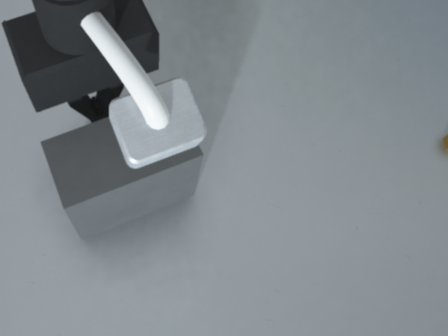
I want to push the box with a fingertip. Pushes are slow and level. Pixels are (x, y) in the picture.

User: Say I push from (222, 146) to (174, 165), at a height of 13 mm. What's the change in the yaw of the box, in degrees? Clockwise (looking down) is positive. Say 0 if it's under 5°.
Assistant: 0
